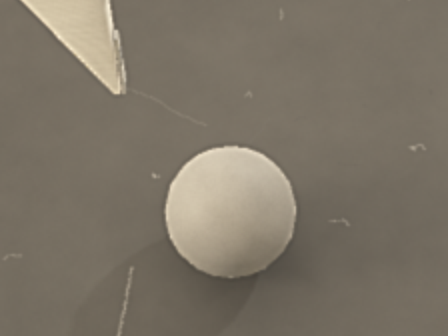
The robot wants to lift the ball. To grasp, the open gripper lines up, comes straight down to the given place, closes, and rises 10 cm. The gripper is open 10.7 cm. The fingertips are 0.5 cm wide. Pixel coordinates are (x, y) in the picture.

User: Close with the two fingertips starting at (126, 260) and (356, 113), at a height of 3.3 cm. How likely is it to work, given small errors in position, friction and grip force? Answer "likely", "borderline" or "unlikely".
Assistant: borderline
